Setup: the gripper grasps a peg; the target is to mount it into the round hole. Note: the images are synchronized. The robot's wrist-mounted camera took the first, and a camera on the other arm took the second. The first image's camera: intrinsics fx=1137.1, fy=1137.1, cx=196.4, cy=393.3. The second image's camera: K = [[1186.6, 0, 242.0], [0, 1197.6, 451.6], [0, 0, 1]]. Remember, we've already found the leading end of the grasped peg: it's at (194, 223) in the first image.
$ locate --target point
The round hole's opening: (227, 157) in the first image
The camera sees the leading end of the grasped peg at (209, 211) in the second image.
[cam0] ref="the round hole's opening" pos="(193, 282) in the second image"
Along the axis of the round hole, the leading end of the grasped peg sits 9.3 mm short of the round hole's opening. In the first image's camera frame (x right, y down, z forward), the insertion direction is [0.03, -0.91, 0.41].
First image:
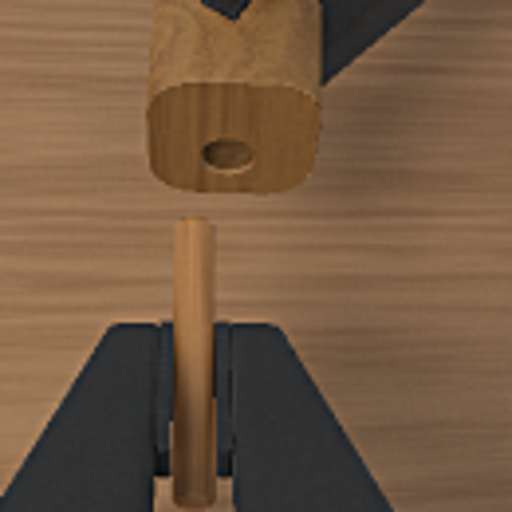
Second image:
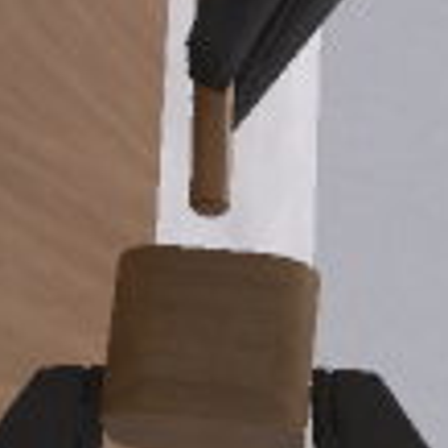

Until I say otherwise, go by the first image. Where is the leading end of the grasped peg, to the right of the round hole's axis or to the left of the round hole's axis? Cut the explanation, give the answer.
left
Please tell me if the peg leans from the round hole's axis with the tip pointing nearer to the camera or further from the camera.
nearer
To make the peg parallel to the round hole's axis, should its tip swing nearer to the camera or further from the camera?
further
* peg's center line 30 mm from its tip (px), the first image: (193, 488)
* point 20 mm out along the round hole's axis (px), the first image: (224, 312)
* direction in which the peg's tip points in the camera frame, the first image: [0.00, -0.94, 0.34]
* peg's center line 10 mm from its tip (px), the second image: (212, 123)
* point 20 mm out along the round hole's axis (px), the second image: (214, 102)
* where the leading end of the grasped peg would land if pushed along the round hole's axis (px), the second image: (200, 293)
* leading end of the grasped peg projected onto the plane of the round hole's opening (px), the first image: (197, 154)
